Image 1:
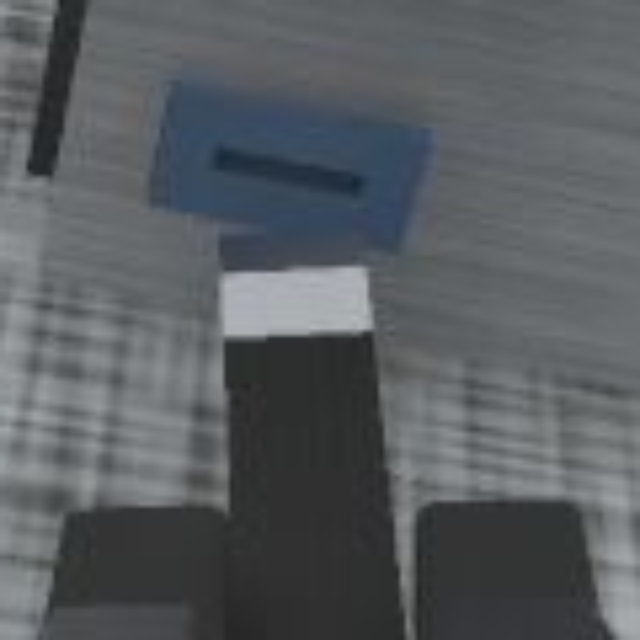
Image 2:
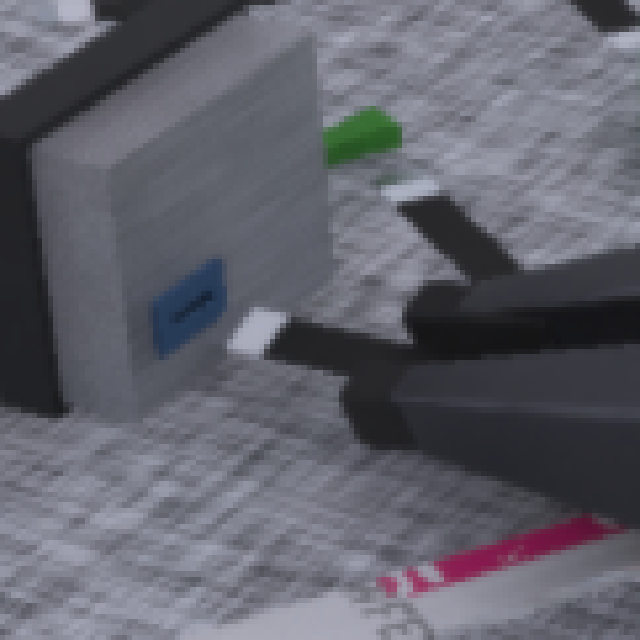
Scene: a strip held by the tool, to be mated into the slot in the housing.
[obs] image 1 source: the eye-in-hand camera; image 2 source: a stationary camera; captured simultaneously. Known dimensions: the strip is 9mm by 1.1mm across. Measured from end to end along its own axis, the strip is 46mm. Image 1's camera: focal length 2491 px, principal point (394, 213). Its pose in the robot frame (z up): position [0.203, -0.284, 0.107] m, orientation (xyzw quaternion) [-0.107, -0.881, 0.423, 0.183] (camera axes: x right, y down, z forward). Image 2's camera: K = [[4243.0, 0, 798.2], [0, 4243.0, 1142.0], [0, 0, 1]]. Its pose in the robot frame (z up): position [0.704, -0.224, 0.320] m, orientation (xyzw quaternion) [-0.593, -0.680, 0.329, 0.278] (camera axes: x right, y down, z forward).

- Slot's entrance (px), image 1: (287, 175)
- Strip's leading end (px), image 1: (290, 237)
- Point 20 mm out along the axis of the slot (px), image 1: (273, 373)
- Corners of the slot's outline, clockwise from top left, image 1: (216, 149), (363, 179), (357, 200), (211, 171)
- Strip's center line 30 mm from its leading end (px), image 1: (316, 579)
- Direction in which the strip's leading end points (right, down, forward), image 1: [-0.08, -0.61, 0.79]
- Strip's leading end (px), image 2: (218, 324)
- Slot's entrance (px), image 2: (193, 308)
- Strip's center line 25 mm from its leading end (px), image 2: (363, 356)
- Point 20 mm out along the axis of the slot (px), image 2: (302, 338)
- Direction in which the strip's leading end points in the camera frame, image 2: [-0.91, -0.25, 0.32]
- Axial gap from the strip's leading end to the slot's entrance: 4 mm
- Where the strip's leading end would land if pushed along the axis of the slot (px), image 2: (197, 318)
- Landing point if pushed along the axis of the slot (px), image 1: (292, 202)

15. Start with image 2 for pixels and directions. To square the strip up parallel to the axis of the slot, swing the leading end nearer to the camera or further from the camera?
Further

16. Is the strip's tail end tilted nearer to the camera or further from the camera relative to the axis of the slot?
Further

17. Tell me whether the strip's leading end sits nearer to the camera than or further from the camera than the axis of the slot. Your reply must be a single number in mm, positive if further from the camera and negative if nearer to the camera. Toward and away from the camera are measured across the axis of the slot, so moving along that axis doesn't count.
2

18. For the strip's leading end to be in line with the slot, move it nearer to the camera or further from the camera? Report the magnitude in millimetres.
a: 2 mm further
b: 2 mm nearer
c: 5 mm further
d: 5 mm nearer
b

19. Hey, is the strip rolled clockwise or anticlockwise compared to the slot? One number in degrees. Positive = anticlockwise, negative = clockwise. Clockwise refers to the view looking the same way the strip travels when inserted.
14

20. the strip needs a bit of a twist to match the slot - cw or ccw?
cw

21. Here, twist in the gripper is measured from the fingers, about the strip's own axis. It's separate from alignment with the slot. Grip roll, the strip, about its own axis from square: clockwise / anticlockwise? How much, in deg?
0°

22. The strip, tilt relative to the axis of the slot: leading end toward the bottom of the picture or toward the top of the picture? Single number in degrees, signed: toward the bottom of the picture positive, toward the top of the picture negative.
3

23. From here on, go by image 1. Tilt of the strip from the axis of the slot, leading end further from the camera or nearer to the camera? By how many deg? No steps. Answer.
Nearer, 1°
